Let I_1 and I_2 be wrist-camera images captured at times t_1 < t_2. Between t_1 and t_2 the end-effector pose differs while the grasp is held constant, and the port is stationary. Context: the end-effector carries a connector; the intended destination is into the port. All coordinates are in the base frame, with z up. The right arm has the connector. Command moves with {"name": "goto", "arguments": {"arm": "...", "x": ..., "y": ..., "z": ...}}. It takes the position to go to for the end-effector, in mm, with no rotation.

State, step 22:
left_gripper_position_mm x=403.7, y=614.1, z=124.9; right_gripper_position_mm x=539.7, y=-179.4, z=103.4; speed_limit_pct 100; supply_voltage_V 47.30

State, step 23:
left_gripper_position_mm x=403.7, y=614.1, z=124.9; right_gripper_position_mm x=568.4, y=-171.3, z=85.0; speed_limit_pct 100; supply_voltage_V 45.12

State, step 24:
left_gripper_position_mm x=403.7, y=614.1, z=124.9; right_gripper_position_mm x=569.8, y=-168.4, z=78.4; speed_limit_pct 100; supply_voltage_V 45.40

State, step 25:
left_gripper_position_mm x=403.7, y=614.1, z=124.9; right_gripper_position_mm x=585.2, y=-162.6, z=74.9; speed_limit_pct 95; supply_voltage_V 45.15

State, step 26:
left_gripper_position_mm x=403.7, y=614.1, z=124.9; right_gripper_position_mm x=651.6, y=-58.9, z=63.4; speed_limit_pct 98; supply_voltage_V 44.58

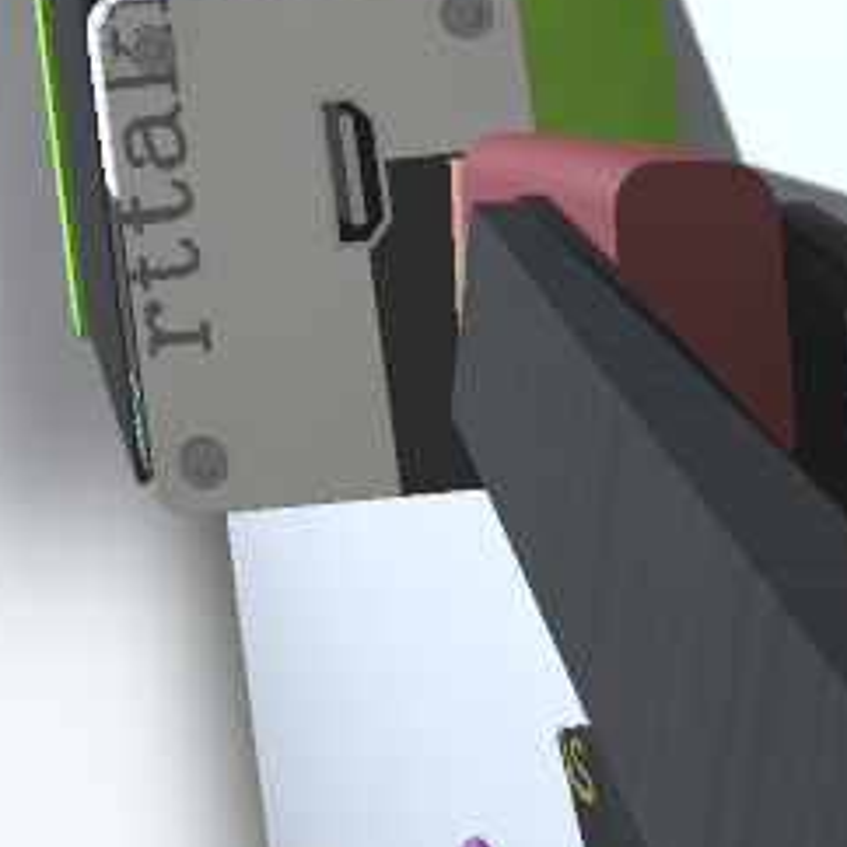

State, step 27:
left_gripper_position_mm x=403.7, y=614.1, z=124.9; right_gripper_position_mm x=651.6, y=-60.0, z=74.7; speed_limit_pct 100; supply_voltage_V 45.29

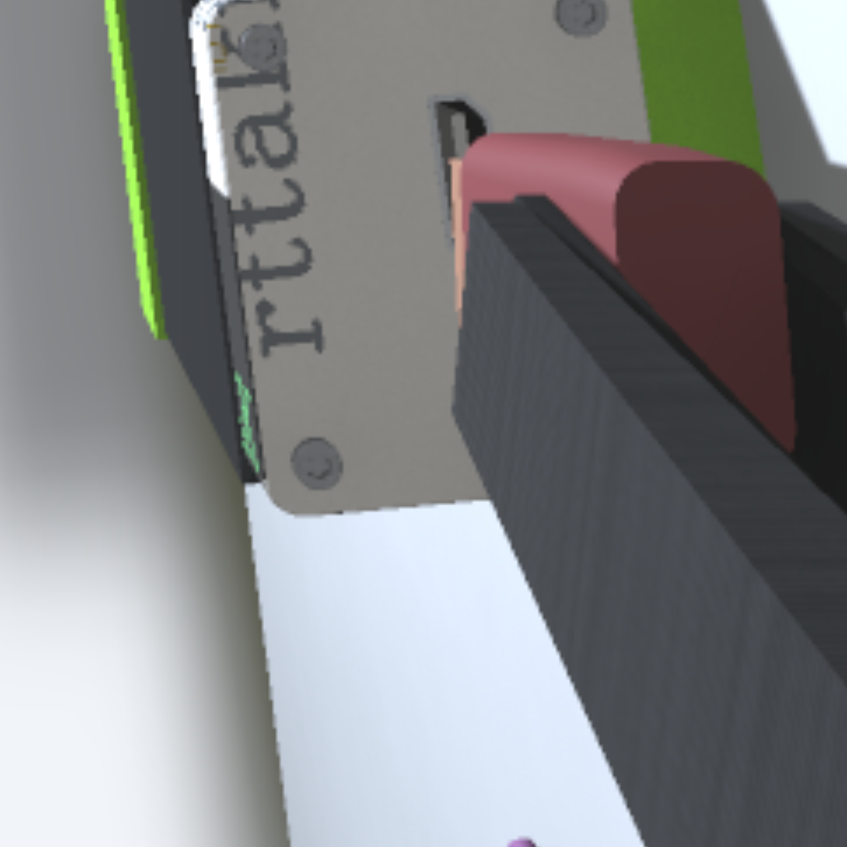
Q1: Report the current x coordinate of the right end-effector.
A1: 651.6 mm
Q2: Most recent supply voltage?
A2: 45.29 V
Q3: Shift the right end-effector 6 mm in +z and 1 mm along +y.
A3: {"name": "goto", "arguments": {"arm": "right", "x": 651.6, "y": -59.0, "z": 80.7}}
